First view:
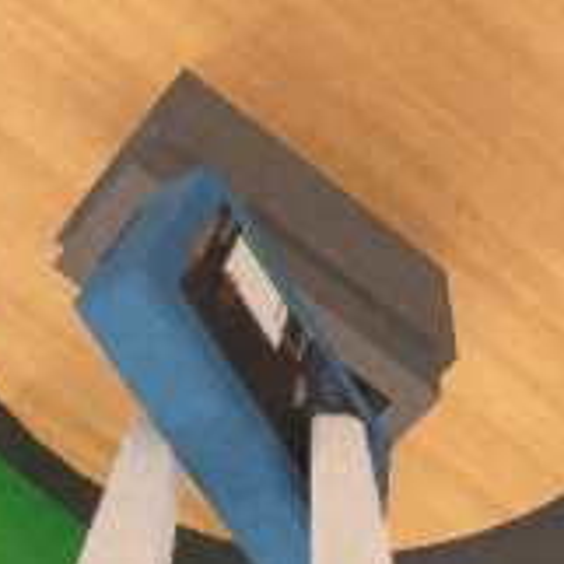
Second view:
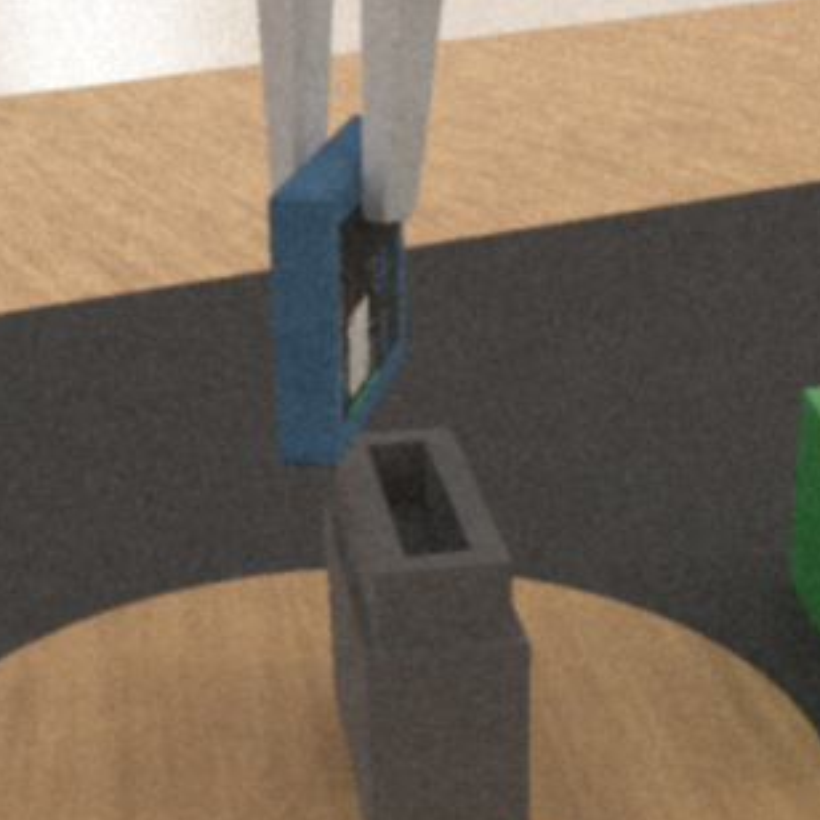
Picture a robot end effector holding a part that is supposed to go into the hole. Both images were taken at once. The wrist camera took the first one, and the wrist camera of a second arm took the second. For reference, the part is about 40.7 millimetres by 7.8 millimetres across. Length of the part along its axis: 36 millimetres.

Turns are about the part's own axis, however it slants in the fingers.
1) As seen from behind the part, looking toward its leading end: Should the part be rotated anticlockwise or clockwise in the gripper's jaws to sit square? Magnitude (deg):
clockwise, 31°
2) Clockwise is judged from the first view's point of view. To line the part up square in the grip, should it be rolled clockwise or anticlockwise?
clockwise
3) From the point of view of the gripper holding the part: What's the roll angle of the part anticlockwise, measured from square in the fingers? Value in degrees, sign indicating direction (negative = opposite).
31
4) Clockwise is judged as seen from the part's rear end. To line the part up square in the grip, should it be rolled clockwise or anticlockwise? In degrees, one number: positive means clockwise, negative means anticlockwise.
31
